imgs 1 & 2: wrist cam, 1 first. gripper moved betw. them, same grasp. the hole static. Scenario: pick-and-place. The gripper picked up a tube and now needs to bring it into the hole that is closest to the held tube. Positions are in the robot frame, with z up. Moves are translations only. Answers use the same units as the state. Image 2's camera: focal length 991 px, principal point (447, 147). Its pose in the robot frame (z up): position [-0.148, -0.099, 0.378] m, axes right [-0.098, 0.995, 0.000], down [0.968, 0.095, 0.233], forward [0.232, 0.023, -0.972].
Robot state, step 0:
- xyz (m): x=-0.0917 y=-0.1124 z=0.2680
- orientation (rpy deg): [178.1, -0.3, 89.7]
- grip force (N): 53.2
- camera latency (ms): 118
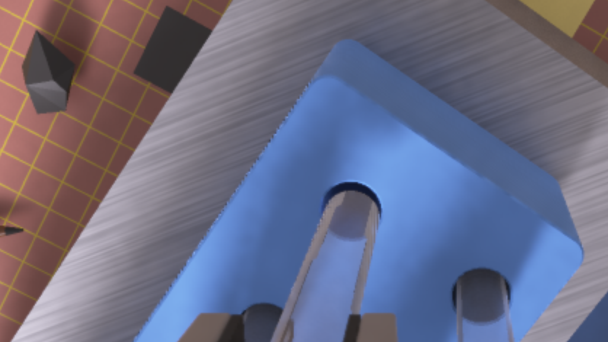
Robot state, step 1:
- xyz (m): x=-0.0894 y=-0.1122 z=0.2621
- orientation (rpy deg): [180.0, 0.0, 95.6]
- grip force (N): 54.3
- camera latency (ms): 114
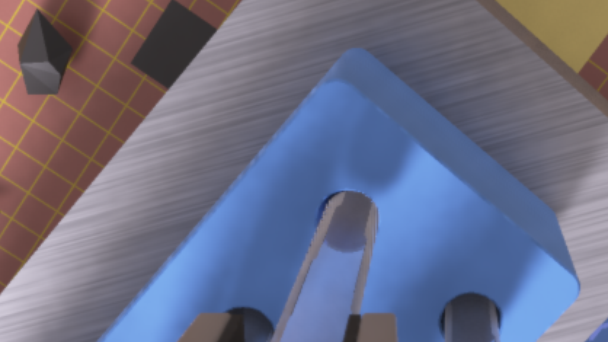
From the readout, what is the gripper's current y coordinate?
-0.1122 m
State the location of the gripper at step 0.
x=-0.0917 y=-0.1124 z=0.2680
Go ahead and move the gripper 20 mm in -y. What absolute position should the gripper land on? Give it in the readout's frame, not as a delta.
x=-0.0894 y=-0.1322 z=0.2621
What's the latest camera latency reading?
114 ms
